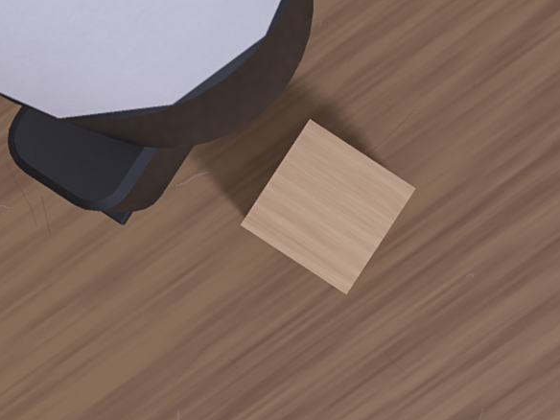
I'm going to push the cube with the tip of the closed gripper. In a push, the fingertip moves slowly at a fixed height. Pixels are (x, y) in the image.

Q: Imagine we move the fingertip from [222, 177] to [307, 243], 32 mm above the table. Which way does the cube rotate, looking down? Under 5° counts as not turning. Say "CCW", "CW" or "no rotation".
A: CCW
